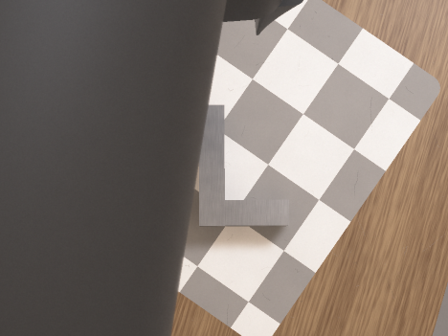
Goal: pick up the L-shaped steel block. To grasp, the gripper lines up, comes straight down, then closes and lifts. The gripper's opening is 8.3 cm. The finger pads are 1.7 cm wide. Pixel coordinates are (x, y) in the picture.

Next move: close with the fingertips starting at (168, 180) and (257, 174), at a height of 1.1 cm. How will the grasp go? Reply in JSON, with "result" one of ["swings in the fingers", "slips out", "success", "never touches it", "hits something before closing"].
{"result": "success"}
